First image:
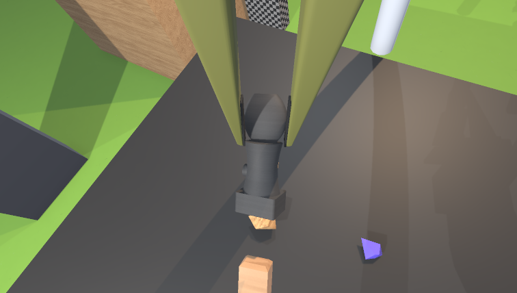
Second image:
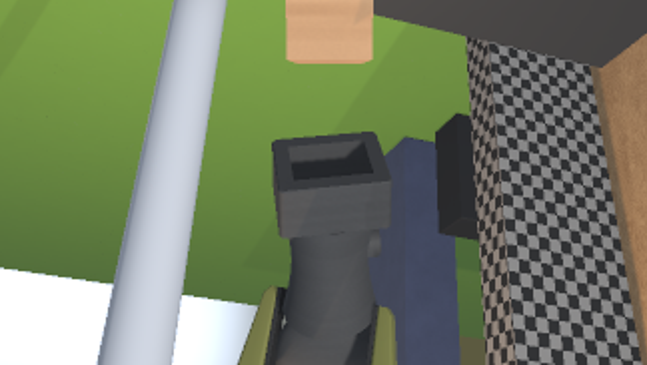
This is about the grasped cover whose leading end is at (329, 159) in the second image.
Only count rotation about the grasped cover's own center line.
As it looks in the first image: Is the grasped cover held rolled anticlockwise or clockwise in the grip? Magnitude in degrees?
Clockwise, 24°
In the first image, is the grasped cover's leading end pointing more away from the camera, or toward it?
Away
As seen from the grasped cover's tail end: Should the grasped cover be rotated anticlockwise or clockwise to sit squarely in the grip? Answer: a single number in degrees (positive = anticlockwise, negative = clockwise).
24
